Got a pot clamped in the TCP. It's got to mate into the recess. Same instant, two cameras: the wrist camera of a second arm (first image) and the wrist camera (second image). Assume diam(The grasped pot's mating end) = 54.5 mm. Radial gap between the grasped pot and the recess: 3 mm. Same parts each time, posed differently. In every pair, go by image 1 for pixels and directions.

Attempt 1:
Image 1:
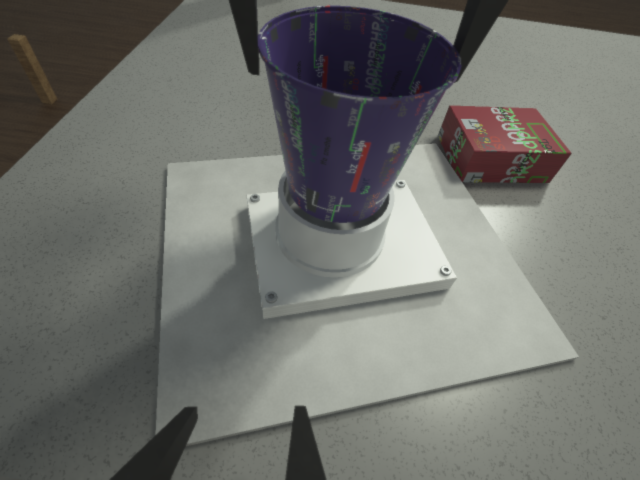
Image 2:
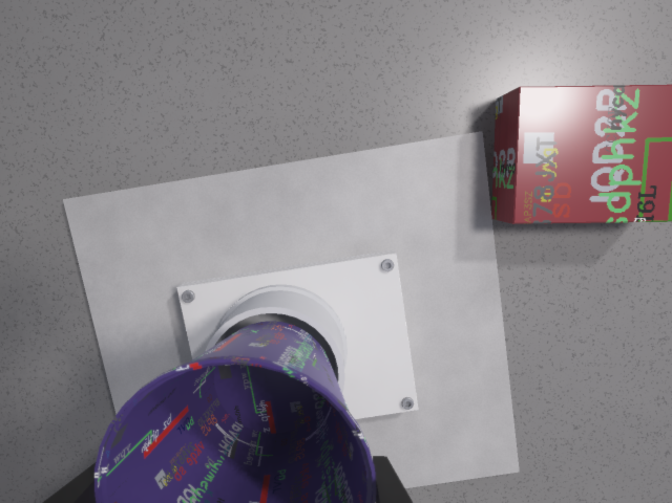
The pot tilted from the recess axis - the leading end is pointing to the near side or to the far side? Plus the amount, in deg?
0°
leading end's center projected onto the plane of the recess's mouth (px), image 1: (336, 189)
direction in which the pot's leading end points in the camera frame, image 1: [-0.08, 0.63, 0.77]

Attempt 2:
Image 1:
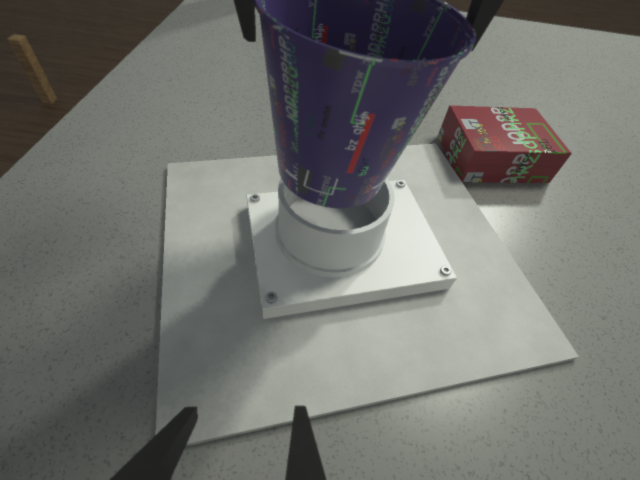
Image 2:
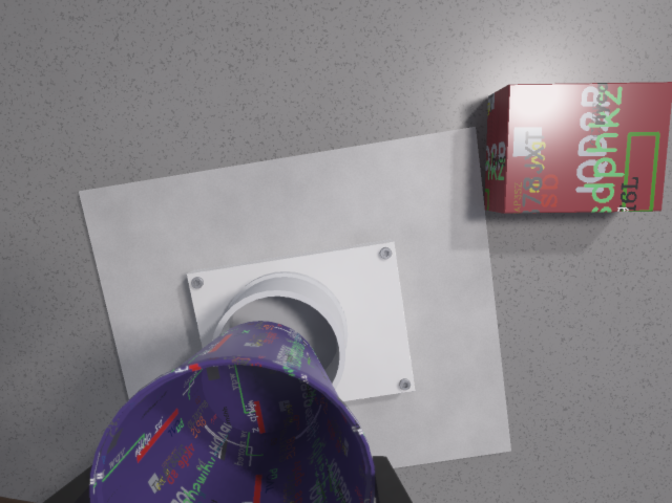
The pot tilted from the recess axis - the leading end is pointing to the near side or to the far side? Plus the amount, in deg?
near side, 1°
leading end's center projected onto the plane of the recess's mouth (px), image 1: (327, 194)
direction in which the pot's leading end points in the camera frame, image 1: [-0.15, 0.63, 0.77]

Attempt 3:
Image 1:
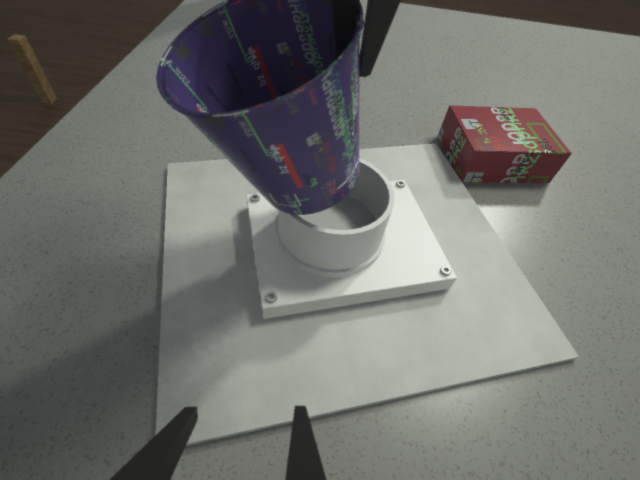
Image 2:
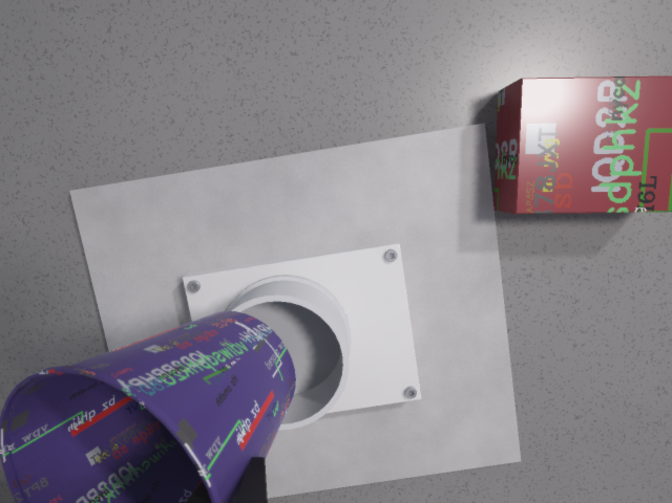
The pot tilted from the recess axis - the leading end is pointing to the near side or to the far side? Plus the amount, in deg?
far side, 9°
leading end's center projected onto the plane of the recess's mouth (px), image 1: (308, 186)
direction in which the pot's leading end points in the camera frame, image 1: [0.24, 0.51, 0.83]
